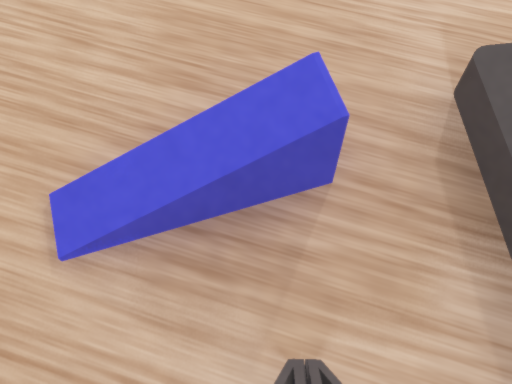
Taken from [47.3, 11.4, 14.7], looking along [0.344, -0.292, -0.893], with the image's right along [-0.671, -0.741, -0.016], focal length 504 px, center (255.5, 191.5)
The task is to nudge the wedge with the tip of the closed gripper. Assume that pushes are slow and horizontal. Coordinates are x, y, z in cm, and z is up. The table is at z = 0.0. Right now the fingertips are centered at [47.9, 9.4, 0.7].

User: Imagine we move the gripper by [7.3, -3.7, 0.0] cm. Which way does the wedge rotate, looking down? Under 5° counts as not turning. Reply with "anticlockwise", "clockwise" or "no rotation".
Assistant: anticlockwise

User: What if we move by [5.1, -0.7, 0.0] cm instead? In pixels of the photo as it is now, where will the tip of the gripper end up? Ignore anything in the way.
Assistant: [201, 222]
